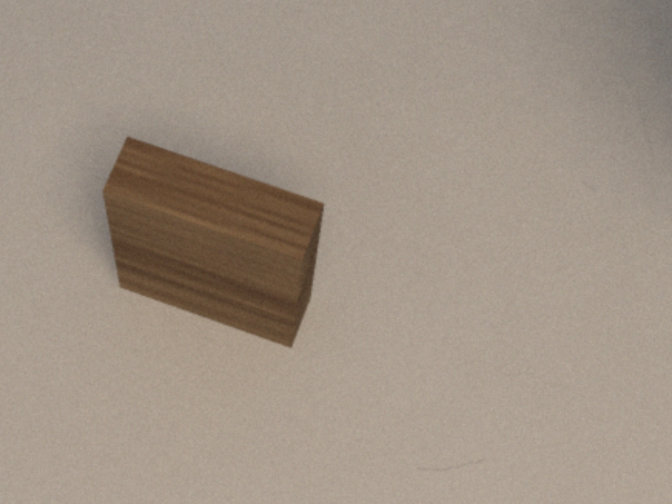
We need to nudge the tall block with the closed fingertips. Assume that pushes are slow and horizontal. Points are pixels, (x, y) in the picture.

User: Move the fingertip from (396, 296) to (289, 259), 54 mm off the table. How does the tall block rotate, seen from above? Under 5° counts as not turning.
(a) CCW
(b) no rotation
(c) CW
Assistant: b
